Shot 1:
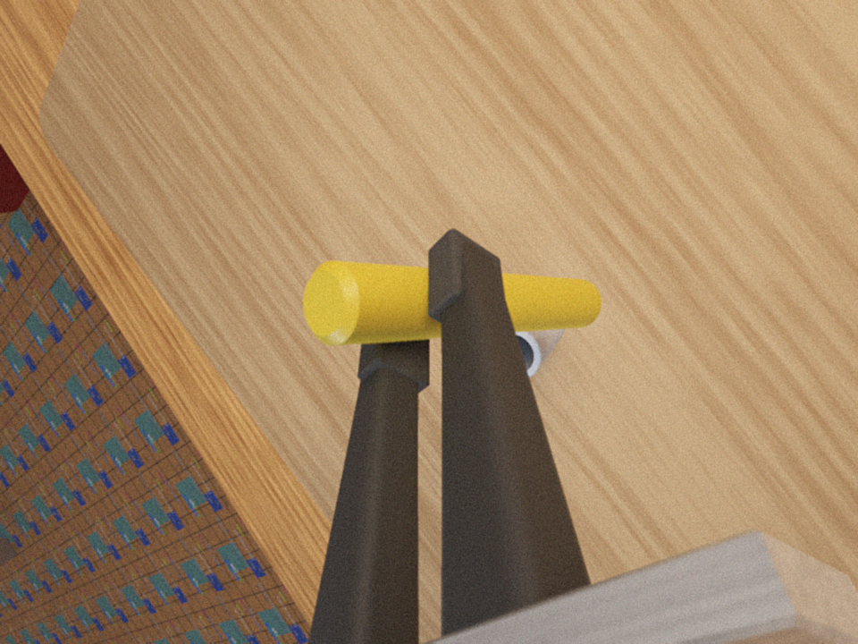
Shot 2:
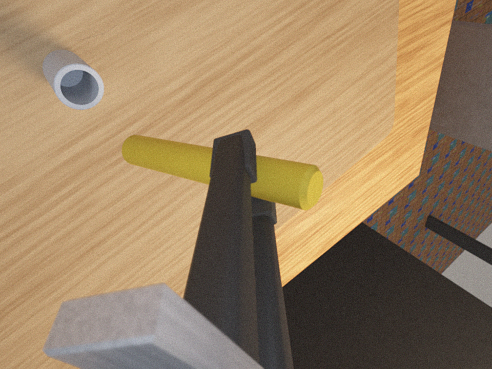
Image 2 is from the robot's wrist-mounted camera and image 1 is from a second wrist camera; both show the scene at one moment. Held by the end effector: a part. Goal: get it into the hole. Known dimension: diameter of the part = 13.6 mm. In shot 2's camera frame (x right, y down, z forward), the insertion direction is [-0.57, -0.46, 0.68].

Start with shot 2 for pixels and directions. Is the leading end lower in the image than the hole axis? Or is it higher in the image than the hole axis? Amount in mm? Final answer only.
lower, 28.2 mm

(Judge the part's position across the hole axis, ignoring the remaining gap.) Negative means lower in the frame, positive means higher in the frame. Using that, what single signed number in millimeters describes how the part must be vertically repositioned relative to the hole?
+28.2 mm

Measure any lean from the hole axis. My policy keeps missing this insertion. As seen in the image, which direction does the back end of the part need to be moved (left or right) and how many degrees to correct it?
Left, 18 degrees

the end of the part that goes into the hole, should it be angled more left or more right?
right

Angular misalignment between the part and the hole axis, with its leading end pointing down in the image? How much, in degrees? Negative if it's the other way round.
+10

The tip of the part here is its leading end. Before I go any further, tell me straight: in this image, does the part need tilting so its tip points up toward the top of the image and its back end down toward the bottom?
Yes

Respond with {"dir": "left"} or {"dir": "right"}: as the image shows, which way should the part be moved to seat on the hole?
{"dir": "left"}

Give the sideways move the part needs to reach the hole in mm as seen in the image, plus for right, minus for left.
-13.1 mm

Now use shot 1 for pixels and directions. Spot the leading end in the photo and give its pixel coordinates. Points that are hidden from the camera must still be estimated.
(580, 303)

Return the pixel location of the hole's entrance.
(513, 354)

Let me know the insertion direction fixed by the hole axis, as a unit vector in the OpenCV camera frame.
[0.44, -0.30, 0.84]

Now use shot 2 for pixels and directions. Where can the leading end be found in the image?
(133, 149)

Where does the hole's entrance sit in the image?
(80, 87)

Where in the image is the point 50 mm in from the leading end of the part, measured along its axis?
(213, 166)

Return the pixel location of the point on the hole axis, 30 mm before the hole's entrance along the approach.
(99, 110)

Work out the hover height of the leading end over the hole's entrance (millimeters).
8.4 mm

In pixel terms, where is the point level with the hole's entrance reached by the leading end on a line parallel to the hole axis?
(127, 142)

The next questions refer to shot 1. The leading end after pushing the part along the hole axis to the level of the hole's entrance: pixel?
(586, 295)

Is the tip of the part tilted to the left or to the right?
The tip is tilted to the right.
